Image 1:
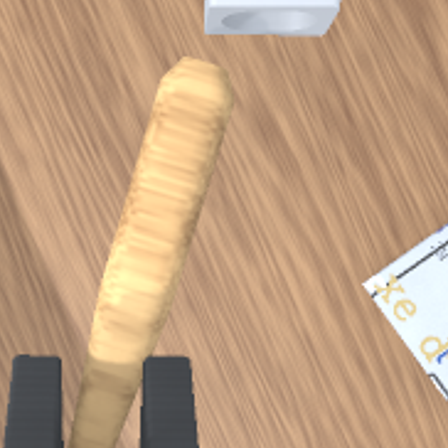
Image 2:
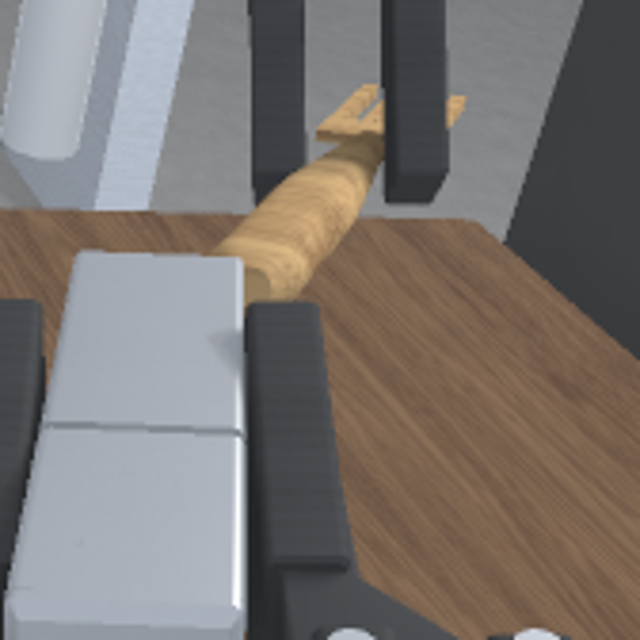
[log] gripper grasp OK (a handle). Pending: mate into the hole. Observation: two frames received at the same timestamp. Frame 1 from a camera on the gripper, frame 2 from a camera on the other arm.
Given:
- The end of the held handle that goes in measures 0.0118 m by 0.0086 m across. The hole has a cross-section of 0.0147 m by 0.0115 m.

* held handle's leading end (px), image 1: (205, 63)
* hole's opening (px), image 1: (269, 21)
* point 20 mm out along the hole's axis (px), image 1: (267, 153)
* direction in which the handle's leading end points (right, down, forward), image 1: [0.29, -0.94, -0.19]
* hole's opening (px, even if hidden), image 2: (158, 317)
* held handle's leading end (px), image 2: (242, 286)
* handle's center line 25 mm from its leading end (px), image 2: (294, 228)
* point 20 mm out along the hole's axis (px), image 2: (165, 241)
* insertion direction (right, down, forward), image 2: [-0.02, 0.46, -0.89]
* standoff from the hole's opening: 6.7 mm
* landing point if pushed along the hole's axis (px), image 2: (242, 313)
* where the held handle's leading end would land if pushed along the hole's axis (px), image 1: (206, 19)
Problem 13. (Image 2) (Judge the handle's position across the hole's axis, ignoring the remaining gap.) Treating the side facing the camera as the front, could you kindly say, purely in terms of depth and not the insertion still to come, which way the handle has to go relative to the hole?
Toward the back
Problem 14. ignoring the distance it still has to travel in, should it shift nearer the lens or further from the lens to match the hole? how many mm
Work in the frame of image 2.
further from the lens, 1.0 mm
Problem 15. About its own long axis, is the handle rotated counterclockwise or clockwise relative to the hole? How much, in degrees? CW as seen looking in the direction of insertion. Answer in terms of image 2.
0.2° counterclockwise
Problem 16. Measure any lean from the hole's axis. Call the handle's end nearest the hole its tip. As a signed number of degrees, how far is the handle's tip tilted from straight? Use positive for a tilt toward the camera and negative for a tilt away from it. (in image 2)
+7.7°
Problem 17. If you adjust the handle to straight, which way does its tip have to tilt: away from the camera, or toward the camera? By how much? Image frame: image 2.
Away from the camera, 7.7 degrees
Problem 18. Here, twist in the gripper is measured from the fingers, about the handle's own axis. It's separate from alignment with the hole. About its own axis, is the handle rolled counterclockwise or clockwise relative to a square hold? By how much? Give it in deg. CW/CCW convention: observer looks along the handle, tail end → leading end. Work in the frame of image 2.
4.3° counterclockwise
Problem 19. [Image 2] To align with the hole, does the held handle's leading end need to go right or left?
left
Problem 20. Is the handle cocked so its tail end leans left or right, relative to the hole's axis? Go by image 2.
right
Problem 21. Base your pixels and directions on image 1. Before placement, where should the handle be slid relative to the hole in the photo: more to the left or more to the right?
It should be slid more to the right.
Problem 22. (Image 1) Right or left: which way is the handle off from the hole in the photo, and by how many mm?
Left, 9.6 mm
